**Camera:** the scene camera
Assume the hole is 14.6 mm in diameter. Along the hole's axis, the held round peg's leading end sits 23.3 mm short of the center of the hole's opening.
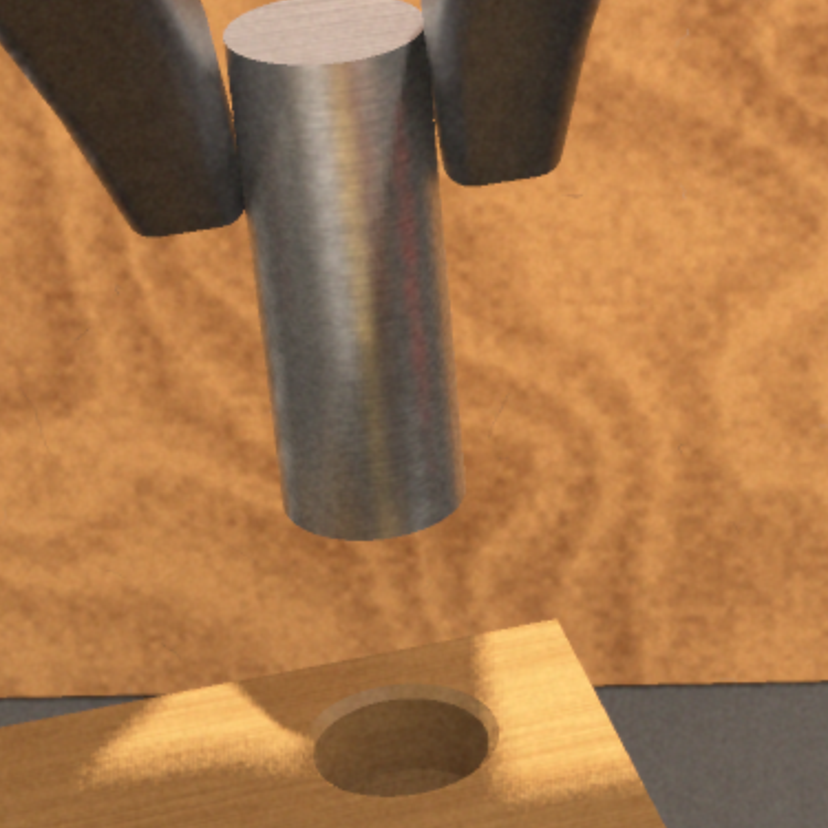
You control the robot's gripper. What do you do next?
It's lined up and straight, so push it straight in.
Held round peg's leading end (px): (374, 494)
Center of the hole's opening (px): (400, 738)
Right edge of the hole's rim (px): (488, 728)
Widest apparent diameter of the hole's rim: 176 px
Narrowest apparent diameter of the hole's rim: 99 px
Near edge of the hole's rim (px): (406, 789)
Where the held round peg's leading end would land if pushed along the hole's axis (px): (400, 738)
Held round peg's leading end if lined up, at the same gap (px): (374, 493)
